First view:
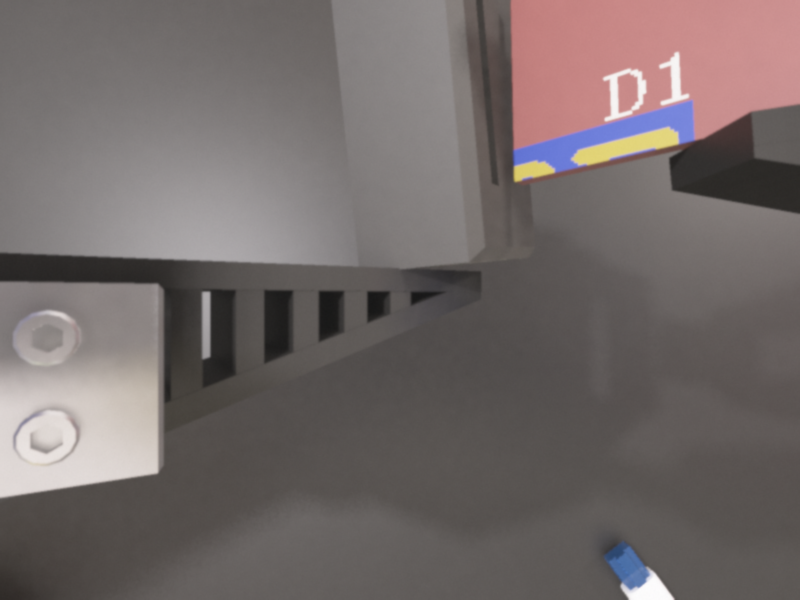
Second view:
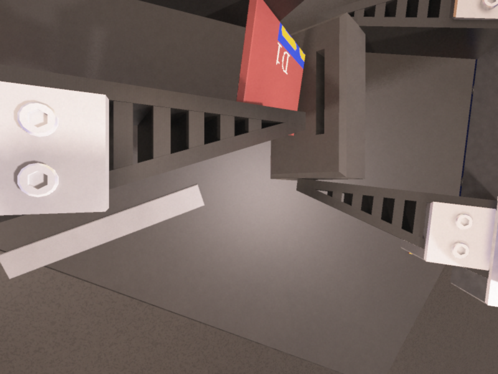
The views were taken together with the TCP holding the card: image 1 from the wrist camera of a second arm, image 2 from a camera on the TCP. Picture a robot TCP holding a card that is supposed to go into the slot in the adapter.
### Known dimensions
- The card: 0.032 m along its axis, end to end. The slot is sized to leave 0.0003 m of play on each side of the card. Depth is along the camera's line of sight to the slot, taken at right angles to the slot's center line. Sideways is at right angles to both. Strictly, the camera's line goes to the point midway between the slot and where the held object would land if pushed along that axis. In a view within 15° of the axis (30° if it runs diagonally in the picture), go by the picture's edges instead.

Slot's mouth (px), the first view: (486, 80)
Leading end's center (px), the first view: (515, 93)
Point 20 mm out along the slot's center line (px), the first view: (679, 24)
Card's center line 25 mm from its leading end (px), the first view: (749, 8)
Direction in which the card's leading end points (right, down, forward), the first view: [-0.74, 0.05, 0.67]
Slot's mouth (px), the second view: (320, 92)
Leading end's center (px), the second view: (296, 95)
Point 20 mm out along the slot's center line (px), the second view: (280, 70)
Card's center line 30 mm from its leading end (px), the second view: (250, 57)
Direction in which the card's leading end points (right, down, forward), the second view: [0.47, 0.01, 0.88]
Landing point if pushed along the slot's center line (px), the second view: (299, 96)
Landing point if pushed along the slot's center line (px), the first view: (504, 96)
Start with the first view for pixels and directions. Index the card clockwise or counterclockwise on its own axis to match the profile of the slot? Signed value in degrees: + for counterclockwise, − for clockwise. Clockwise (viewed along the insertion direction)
8.5
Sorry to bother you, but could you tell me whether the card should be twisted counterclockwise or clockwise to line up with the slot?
Counterclockwise
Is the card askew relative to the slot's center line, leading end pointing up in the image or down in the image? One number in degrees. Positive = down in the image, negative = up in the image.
4.7
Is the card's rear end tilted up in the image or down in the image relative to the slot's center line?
Up
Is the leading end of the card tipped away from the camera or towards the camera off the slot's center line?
Away
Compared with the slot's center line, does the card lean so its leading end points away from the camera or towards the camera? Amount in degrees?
Away, 12.0 degrees
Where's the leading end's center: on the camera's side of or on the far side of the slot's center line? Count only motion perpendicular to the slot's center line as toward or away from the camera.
Far side
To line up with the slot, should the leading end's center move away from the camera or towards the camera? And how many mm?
Towards, 7 mm
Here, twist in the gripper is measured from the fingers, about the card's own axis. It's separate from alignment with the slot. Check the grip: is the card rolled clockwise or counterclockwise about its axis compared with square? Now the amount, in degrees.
Clockwise, 8.4 degrees
